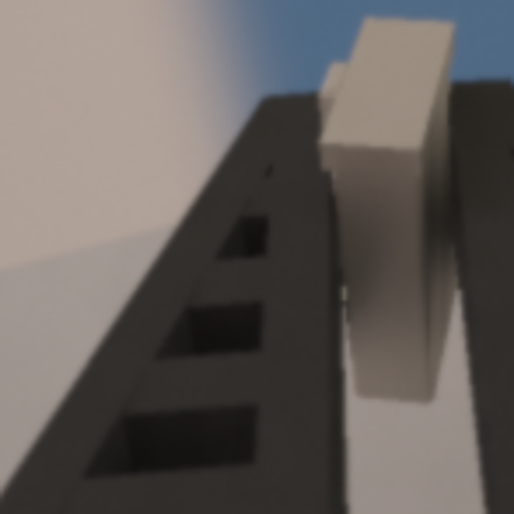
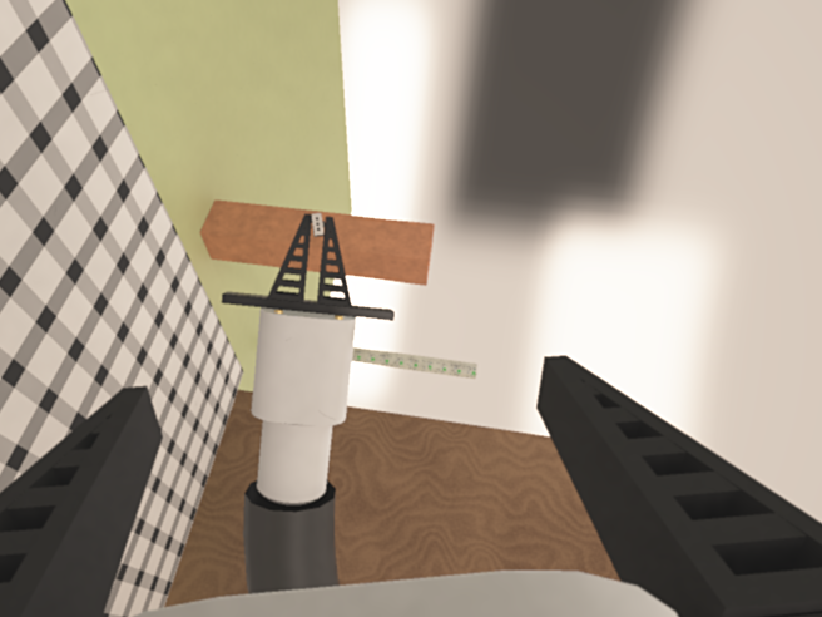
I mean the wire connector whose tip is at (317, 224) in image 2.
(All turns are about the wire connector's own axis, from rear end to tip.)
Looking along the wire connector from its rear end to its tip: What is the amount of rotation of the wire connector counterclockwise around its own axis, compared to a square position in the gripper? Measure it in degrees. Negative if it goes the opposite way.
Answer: -13.1

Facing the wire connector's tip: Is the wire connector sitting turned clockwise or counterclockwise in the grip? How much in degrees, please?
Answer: counterclockwise, 13.1°

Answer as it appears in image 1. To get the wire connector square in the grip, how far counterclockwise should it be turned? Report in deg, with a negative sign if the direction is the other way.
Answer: 13.1
